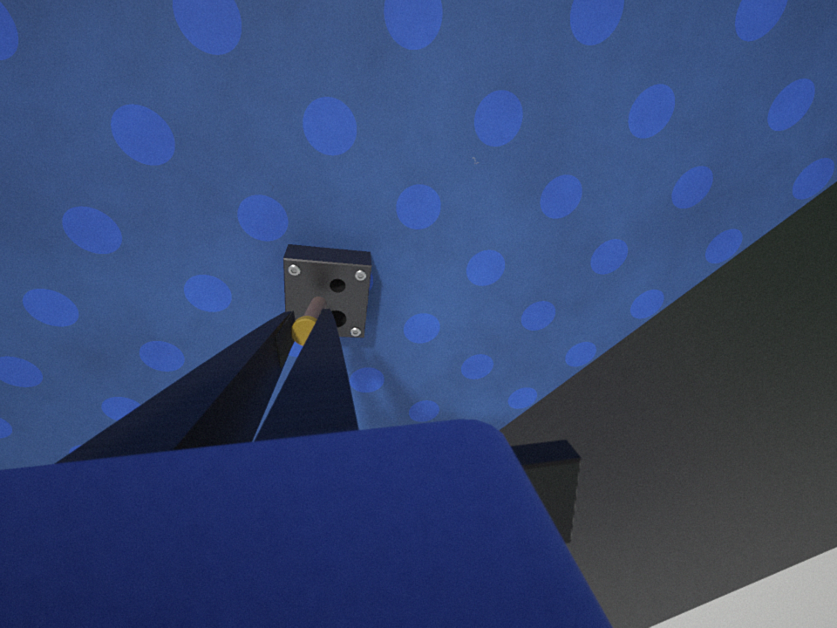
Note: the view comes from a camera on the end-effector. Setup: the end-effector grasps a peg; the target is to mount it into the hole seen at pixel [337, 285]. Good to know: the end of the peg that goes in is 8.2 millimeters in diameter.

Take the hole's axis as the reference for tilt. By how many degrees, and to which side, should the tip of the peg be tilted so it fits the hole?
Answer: 4° to the left
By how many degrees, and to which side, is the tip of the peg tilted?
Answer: 4° to the right
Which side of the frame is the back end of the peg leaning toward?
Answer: Left
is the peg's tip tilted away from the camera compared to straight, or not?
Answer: yes
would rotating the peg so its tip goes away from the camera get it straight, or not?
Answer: no
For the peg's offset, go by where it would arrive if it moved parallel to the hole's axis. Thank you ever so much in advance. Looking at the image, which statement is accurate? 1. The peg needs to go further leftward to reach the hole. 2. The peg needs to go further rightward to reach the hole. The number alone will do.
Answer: 2
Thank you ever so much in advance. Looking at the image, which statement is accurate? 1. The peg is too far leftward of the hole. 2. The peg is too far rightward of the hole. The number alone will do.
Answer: 1
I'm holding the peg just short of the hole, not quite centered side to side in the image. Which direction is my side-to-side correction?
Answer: Rightward.
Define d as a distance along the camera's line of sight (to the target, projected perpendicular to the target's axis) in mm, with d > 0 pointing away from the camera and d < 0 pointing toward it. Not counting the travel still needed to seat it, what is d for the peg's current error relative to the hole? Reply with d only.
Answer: 6.6
